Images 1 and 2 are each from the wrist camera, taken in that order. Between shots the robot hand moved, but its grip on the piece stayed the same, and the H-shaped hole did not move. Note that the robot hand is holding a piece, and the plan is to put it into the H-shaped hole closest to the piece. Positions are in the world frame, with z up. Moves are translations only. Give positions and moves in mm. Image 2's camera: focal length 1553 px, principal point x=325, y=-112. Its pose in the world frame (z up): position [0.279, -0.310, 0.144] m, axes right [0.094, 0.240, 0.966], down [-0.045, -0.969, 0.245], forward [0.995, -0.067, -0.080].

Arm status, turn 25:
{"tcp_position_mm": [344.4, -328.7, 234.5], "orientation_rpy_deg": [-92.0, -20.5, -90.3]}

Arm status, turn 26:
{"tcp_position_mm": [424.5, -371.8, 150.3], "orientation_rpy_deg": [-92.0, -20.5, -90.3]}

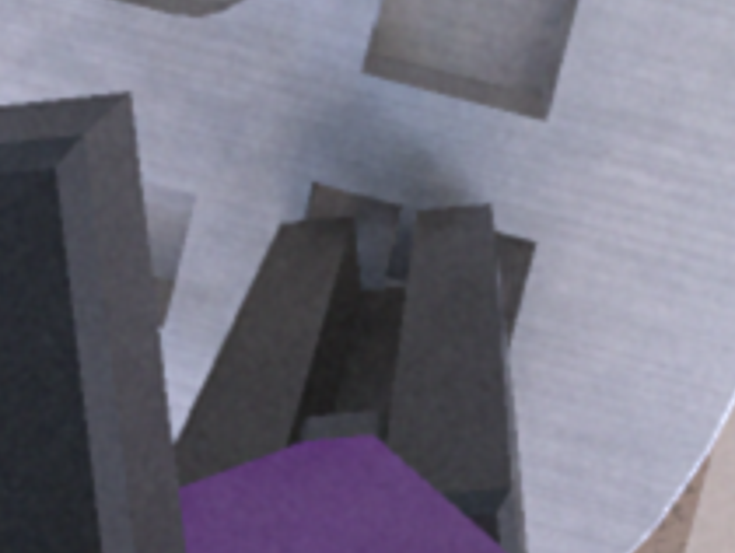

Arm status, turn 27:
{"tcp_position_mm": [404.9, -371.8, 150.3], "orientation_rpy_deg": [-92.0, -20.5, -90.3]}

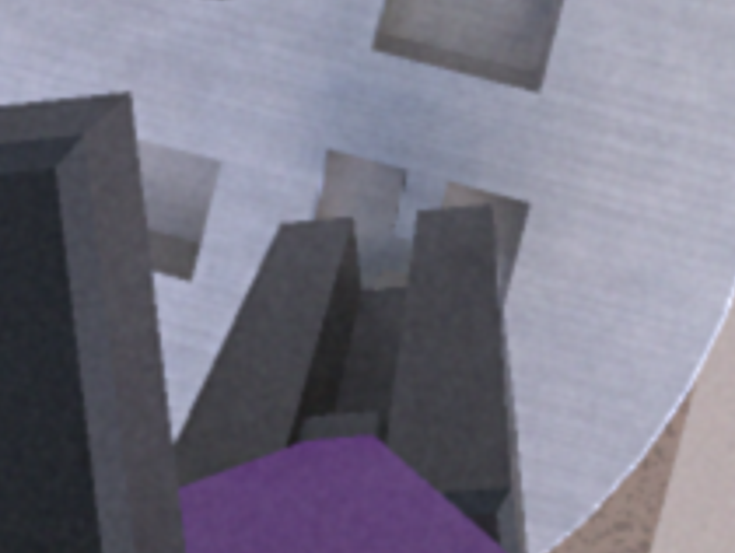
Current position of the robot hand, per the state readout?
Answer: [404.9, -371.8, 150.3]
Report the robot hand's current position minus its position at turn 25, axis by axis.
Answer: [60.5, -43.1, -84.2]
